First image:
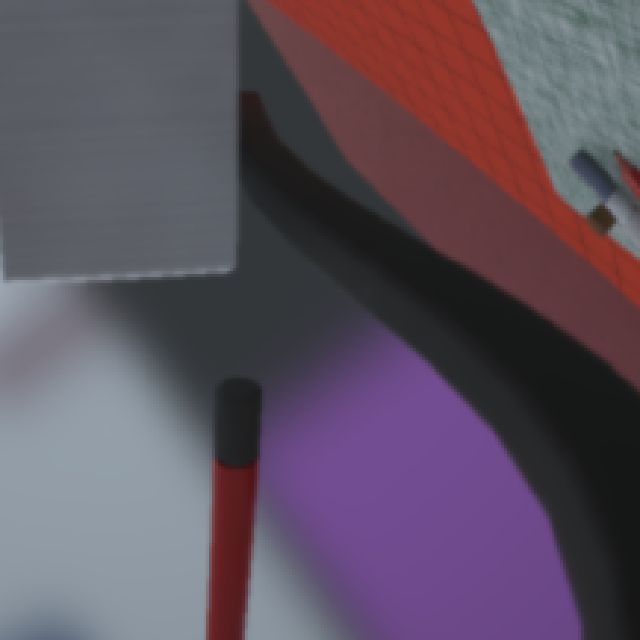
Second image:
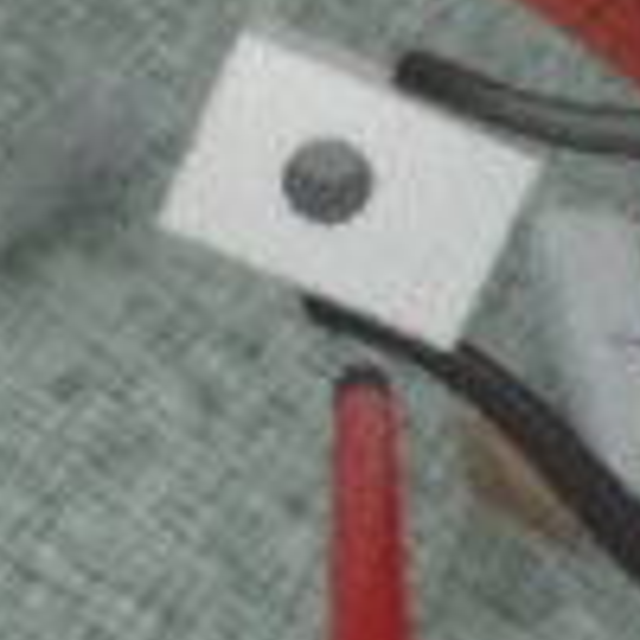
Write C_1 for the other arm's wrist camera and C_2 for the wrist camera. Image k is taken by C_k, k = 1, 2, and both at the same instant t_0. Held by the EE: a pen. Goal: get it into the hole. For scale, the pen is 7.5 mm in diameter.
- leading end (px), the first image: (239, 386)
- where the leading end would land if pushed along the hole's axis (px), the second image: (361, 342)
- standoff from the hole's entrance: 25.3 mm
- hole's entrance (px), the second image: (327, 181)
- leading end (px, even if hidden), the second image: (362, 388)
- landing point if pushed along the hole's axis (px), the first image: (243, 237)
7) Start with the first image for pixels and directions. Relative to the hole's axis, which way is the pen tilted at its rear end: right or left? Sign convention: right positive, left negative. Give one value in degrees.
0
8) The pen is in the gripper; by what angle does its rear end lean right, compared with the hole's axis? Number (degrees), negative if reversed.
0
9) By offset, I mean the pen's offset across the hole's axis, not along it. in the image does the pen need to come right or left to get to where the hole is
left
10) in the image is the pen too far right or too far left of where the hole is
too far right
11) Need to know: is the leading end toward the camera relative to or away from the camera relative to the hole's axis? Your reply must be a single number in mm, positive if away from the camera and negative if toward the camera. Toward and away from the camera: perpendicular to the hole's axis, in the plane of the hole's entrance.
-11.2
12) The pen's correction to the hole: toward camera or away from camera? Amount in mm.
Away from camera, 11.2 mm.
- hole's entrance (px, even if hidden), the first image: (105, 212)
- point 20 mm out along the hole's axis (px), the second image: (326, 204)
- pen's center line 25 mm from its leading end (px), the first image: (233, 506)
